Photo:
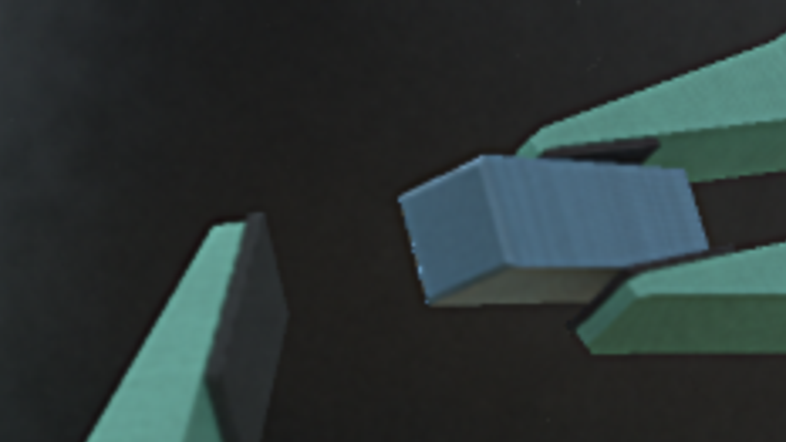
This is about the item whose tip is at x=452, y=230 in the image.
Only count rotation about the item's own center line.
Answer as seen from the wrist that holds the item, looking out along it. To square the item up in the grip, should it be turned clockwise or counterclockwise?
Clockwise
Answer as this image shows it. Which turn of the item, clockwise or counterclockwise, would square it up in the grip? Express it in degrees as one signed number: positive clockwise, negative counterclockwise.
-17.4
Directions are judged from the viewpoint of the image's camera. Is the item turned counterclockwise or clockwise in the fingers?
Clockwise
